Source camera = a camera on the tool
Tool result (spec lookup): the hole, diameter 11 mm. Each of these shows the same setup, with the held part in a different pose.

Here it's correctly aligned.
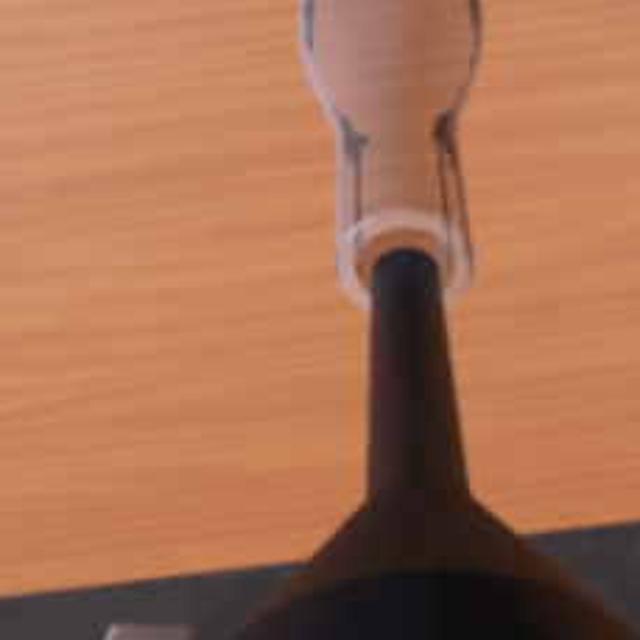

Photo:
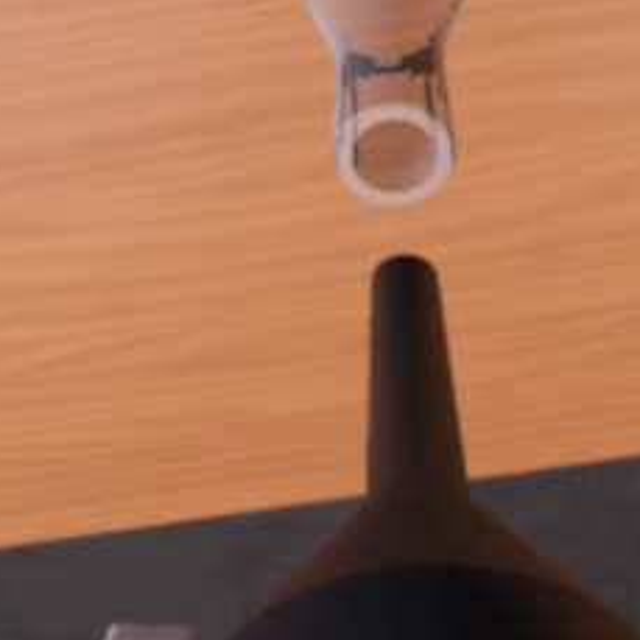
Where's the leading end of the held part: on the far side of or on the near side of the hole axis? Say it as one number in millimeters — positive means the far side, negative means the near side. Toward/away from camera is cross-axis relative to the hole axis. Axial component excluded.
0.6

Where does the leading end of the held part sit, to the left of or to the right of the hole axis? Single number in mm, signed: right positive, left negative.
0.3

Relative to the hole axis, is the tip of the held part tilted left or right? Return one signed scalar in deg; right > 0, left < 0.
0
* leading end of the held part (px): (404, 281)
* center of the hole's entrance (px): (394, 157)

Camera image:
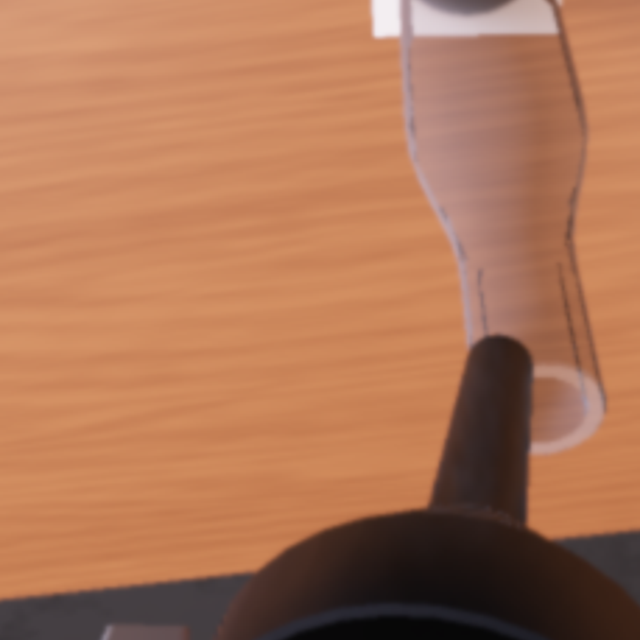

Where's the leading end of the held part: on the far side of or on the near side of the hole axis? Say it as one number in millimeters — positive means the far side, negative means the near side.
-9.6

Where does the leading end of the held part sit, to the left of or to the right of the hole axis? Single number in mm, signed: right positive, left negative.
-3.9

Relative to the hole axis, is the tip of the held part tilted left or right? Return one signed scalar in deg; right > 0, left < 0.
7
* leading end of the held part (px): (499, 364)
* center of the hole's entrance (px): (540, 411)

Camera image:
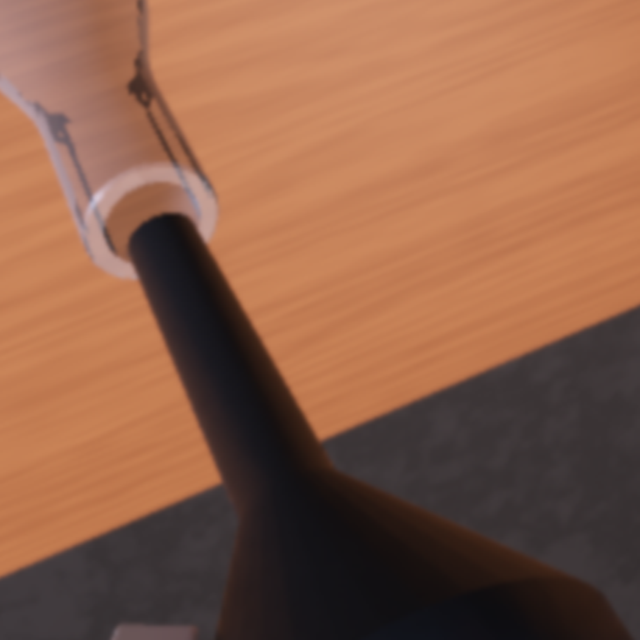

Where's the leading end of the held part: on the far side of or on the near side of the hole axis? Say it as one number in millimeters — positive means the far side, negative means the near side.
-4.2

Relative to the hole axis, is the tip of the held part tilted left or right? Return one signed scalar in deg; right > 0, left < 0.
-1
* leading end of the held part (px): (161, 239)
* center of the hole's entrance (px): (152, 223)

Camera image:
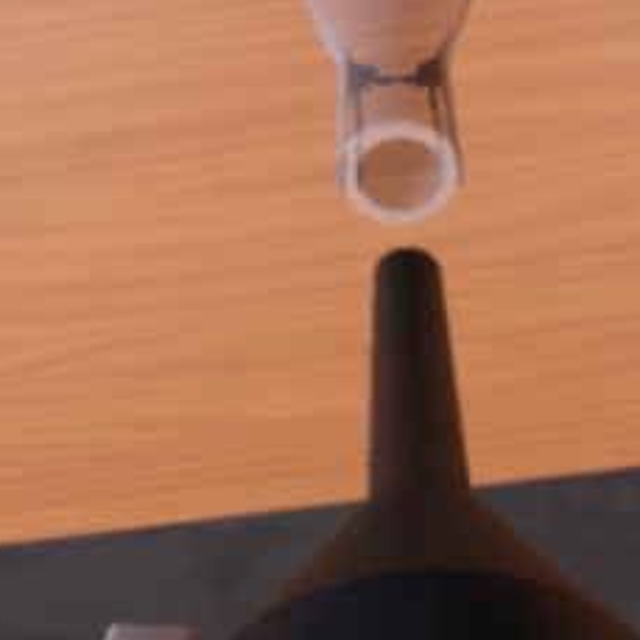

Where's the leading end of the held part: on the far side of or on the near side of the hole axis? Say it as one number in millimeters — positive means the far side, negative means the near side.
-0.6

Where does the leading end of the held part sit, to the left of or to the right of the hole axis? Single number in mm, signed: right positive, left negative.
0.1

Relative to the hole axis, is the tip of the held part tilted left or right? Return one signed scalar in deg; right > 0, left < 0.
0
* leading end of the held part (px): (407, 274)
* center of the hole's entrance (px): (400, 174)

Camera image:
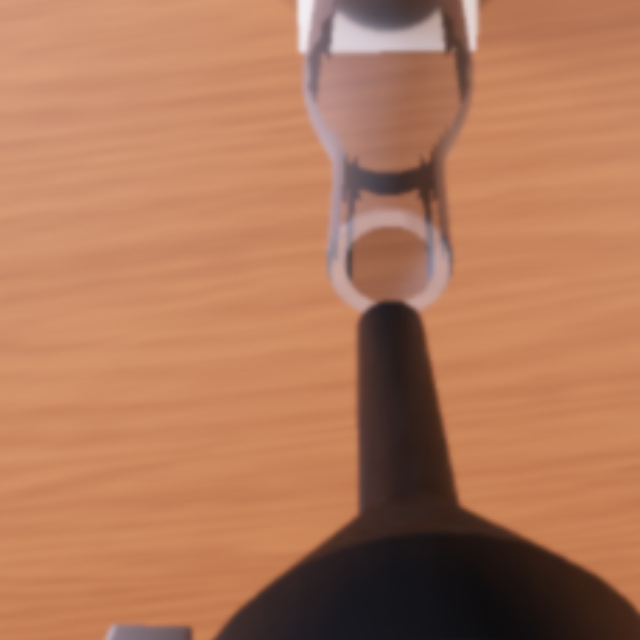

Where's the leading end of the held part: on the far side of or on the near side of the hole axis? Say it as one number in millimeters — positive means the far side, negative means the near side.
0.0

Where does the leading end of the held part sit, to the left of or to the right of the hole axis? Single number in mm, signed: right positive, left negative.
0.0

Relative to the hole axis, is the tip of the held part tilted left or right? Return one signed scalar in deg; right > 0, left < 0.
-3
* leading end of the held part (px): (390, 329)
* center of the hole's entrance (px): (389, 265)

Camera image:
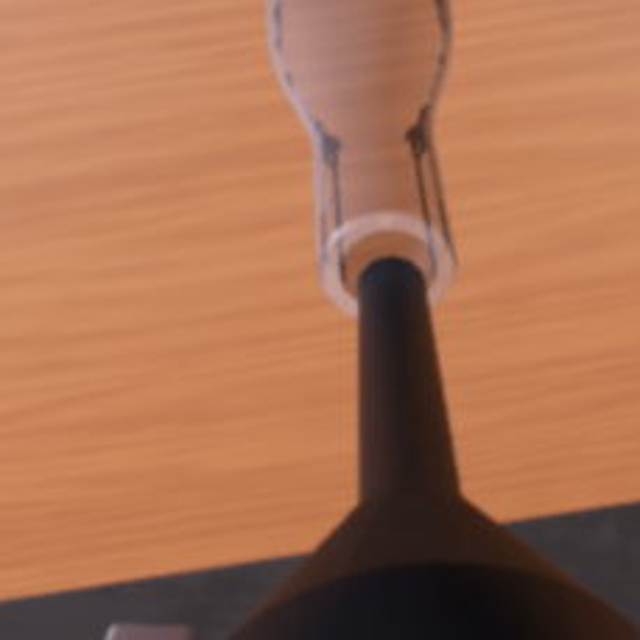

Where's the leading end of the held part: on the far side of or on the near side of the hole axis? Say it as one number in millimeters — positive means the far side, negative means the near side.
0.3

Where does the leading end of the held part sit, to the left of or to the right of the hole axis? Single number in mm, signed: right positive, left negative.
0.2

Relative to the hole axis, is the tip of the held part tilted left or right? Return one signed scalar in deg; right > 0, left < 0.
1
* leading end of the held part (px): (391, 284)
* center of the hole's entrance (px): (388, 270)

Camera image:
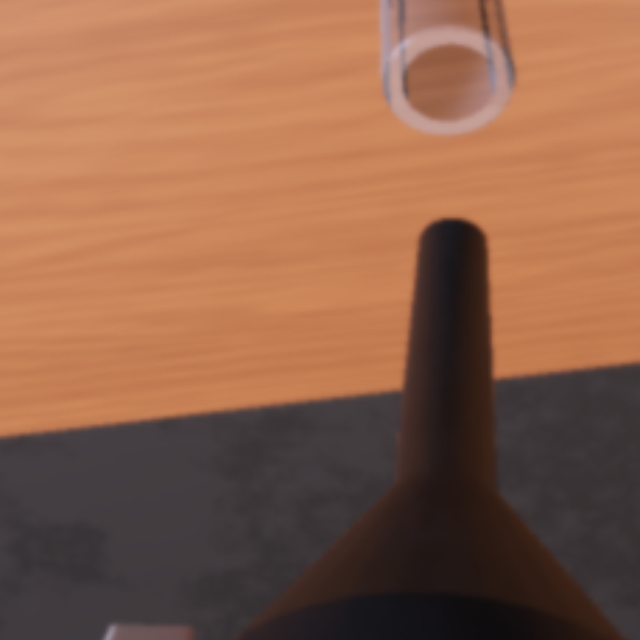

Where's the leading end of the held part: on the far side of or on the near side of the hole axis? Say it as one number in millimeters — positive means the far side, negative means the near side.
8.5

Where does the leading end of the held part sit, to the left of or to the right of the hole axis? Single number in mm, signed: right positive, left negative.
-1.3

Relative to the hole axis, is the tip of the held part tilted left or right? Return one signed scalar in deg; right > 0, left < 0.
5
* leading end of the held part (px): (453, 244)
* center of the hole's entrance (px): (449, 83)
